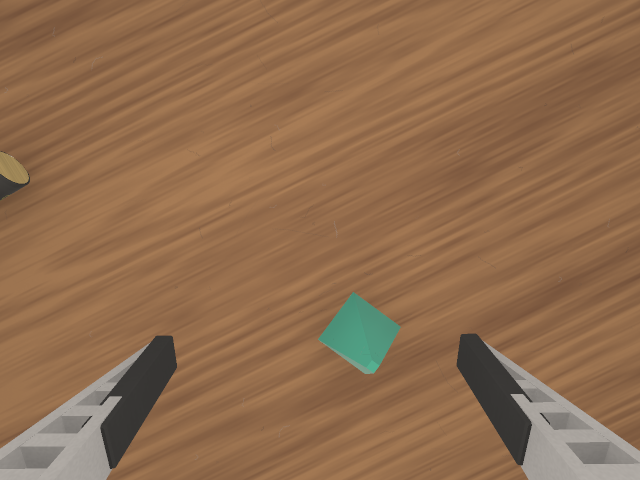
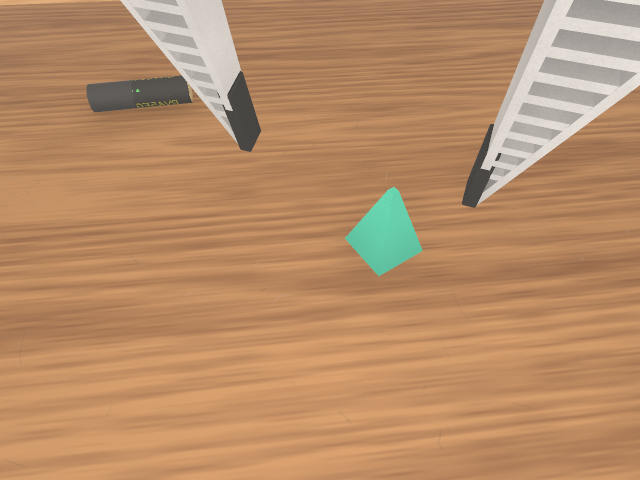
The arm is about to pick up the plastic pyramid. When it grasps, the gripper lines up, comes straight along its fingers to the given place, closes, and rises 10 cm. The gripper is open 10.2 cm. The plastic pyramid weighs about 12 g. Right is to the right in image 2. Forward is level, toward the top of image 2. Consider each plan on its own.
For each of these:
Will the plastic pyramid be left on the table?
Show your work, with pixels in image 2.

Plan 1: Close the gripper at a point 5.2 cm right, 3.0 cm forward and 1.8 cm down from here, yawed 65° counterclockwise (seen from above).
Open fingertips: (386, 202) and (495, 114)
Their height above the table: 2.4 cm
Way in: a finger hits the plastic pyramid at (398, 191).
Answer: Yes

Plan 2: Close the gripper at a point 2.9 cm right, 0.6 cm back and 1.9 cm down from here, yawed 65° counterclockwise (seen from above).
Open fingertips: (341, 261) and (469, 155)
Their height above the table: 2.4 cm
Way in: clear.
The fingers overlap it by 1.5 cm from their tips.
Width at the pads: 1.3 cm
Once gripped, the pads press on it about 20° from head-on.
Weight: about 12 g
Center of mass: (385, 230)
The pads can hold that.
Answer: No

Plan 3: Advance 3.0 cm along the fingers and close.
Open fingertips: (267, 174) and (451, 222)
Their height above the table: 1.4 cm
Way in: clear.
The fingers overlap it by 2.8 cm from their tips.
They only catch its edge, so the first finger pushes it aside.
Answer: Yes

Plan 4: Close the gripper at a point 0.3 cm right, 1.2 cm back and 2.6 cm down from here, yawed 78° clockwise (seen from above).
Open fingertips: (349, 308) and (366, 153)
Their height above the table: 1.7 cm
Way in: clear.
The fingers overlap it by 0.5 cm from their tips.
They meet a corner or a slope.
That's too steep for friction to hold.
Answer: Yes

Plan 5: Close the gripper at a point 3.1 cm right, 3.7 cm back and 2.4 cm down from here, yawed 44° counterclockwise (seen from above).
Open fingertips: (322, 298) and (511, 225)
Their height above the table: 1.8 cm
Way in: clear.
Between the pads: nothing. They close 1.5 cm to the side of it.
Answer: Yes
